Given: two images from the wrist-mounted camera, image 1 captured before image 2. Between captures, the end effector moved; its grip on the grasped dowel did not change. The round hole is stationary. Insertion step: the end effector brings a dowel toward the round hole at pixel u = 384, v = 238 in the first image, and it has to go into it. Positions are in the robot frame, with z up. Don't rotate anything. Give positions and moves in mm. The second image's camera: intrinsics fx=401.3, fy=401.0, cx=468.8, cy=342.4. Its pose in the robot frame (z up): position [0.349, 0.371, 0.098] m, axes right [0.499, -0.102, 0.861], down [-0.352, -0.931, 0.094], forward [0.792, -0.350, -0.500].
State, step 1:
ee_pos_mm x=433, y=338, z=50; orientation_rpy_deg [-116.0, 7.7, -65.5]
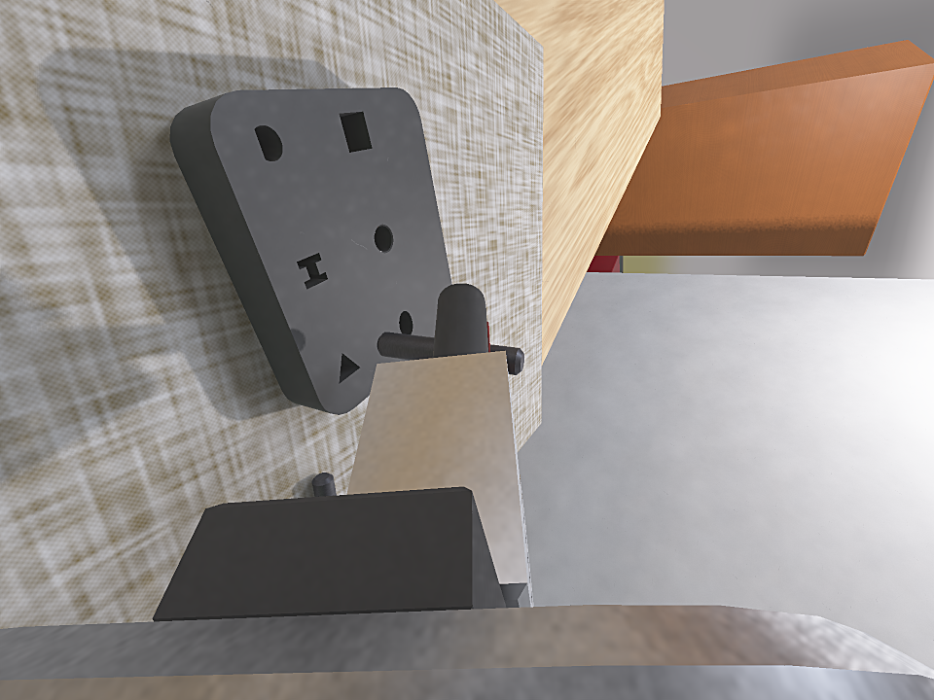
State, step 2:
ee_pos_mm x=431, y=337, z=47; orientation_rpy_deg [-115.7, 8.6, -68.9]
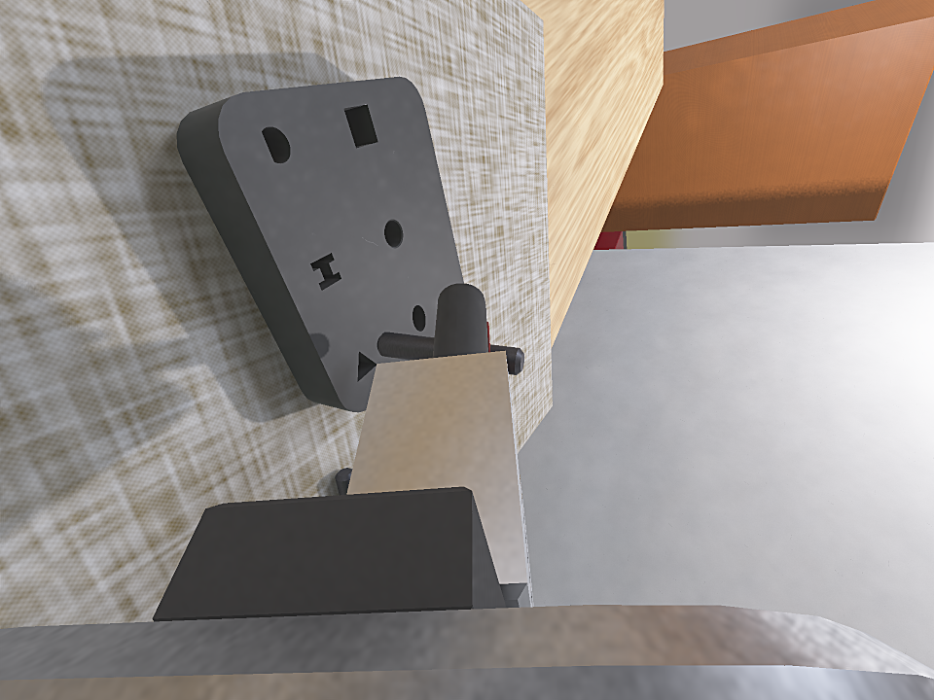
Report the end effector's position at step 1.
x=433, y=338, z=50

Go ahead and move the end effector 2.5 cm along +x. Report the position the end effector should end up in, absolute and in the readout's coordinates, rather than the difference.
x=456, y=337, z=47

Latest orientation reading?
[-115.7, 8.6, -68.9]
